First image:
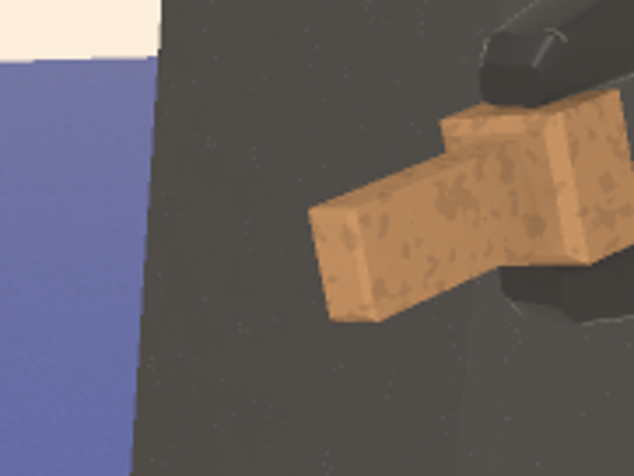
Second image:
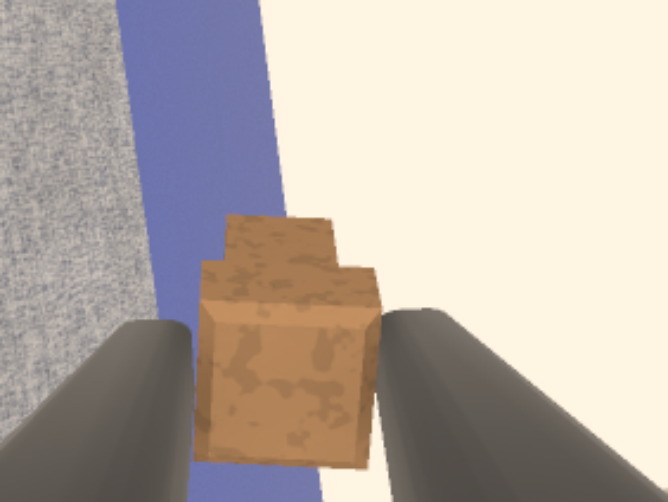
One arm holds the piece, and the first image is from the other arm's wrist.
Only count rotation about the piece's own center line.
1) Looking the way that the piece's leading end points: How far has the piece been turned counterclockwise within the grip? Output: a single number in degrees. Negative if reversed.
-6
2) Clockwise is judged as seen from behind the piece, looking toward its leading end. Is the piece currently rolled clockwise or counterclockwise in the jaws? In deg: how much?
clockwise, 6 degrees
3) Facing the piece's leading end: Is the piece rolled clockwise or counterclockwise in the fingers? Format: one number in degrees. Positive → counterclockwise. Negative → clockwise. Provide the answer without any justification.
+6
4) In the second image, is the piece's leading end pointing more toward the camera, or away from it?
away
